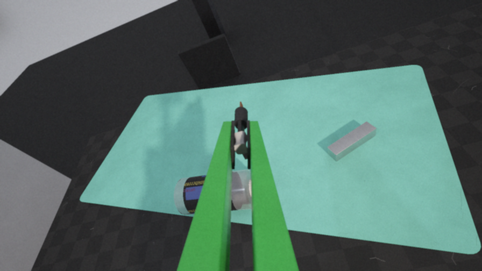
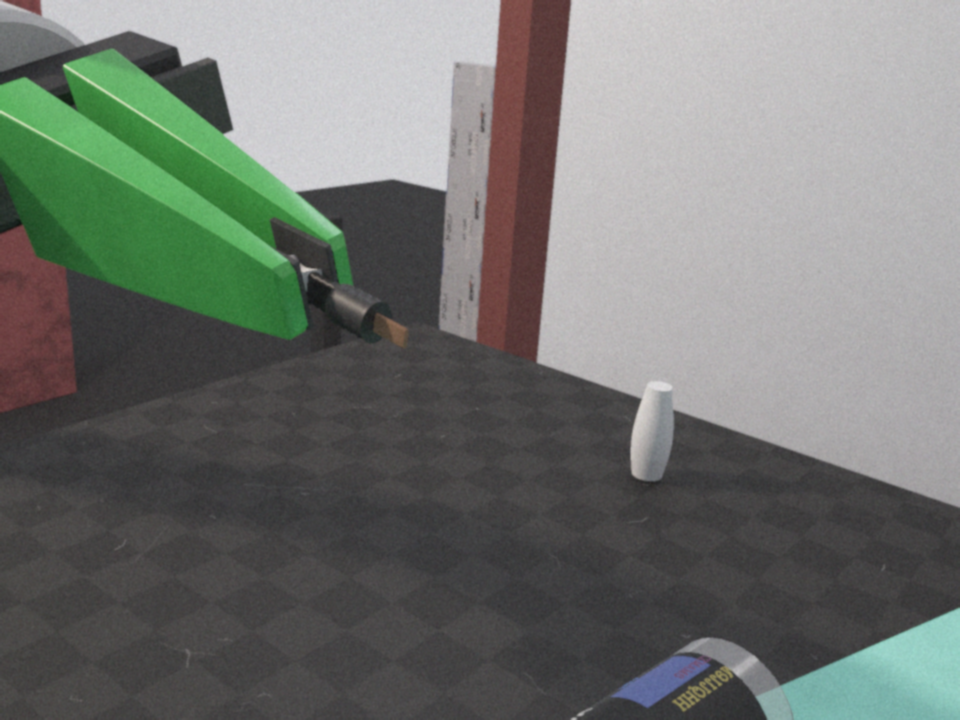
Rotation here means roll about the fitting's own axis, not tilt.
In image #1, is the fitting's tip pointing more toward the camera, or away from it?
Away
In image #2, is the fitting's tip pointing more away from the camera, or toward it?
Toward
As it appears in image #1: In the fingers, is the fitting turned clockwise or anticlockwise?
Anticlockwise
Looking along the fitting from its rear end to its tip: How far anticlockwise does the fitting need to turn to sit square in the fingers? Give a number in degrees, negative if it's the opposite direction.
-17.5
